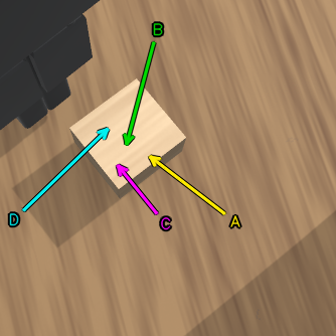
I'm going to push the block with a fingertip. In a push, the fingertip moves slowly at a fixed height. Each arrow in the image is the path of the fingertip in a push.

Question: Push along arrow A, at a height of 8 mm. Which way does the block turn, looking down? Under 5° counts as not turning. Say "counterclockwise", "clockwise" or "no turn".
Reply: no turn
